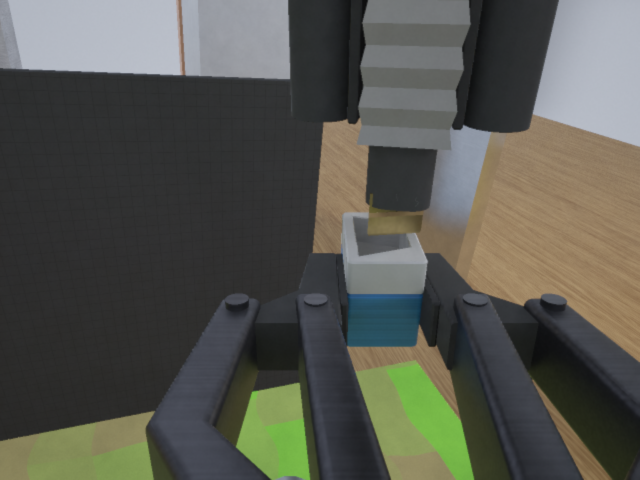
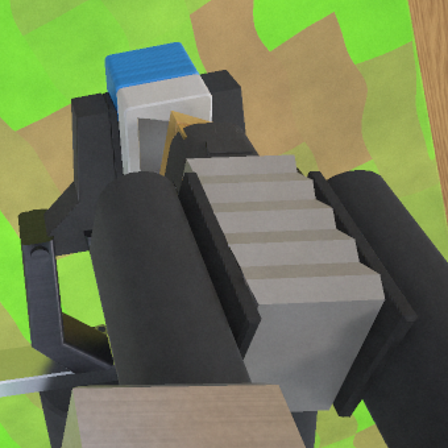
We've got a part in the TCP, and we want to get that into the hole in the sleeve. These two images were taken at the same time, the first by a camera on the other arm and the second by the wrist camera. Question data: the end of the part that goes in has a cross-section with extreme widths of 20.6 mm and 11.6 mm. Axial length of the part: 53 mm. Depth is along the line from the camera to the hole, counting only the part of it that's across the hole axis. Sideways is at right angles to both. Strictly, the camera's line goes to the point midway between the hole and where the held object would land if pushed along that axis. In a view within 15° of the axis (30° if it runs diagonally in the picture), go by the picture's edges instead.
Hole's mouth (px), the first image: (380, 234)
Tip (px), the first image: (395, 220)
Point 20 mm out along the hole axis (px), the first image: (386, 151)
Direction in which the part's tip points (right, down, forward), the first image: [-0.01, 0.89, 0.45]
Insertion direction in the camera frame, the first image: [0.00, 0.89, 0.46]
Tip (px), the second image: (190, 151)
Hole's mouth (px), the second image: (169, 155)
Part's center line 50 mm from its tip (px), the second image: (288, 345)
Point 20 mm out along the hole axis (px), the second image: (196, 218)
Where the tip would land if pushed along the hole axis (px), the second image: (187, 144)
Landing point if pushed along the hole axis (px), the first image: (394, 230)
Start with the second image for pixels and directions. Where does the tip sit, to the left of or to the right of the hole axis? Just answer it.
Right
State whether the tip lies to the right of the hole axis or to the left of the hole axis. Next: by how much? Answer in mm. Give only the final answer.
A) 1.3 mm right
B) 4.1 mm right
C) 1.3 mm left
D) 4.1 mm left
B
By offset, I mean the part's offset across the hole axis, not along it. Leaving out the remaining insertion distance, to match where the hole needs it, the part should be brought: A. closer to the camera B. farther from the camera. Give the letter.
B
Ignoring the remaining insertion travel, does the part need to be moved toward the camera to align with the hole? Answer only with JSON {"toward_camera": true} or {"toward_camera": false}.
{"toward_camera": false}
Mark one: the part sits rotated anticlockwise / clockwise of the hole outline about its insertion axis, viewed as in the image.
clockwise
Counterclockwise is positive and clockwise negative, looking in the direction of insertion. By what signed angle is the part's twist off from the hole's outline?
-10°
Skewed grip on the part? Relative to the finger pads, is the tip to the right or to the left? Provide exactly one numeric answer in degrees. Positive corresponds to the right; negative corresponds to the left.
0
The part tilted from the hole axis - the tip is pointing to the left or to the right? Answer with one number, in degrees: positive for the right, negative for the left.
-1
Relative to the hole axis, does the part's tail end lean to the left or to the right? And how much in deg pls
Right, 1°
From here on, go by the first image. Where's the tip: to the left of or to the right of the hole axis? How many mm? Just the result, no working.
Right, 3.2 mm
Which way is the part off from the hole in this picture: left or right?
right
